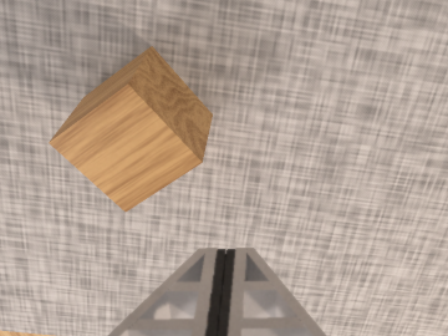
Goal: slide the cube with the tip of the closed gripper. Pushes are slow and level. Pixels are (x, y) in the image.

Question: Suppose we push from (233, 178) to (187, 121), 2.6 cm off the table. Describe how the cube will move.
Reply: It slides, and turns counterclockwise by about 25° (seen from above).

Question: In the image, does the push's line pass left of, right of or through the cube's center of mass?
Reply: Right of it

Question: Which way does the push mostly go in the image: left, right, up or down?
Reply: up
